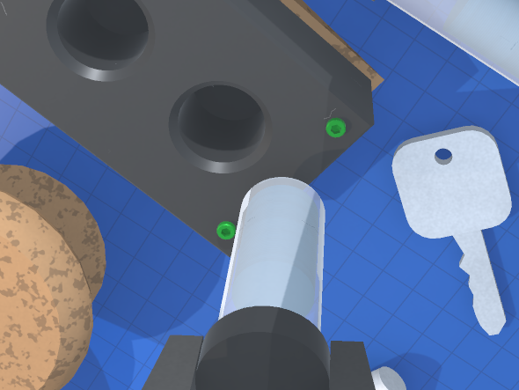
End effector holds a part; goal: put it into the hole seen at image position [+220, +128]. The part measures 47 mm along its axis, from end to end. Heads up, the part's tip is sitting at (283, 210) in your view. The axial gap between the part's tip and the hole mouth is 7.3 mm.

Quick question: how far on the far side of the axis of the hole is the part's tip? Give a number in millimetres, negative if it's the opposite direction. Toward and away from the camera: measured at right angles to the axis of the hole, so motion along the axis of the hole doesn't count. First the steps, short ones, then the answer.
Tip at (283, 210), hole at (220, 128)
Gap along the axis ≈ 7.3 mm
Pushed straight in, it lands at (285, 191)
Its miss has a component of 50.8 px farther from the camera
Scale that way ≈ 4.23 px/mm
Offset = 50.8 / 4.23 = 12.0 mm
So: 12.0

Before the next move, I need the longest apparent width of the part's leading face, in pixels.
75 px

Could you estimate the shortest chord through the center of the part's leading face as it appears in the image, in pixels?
64 px

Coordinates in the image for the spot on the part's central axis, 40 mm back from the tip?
(266, 351)

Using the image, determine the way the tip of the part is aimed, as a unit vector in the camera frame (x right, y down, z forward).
[0.02, -0.39, 0.92]

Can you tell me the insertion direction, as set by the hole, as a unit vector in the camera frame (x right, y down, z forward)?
[0.01, -0.39, 0.92]

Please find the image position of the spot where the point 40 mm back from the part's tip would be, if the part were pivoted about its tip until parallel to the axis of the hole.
(267, 352)
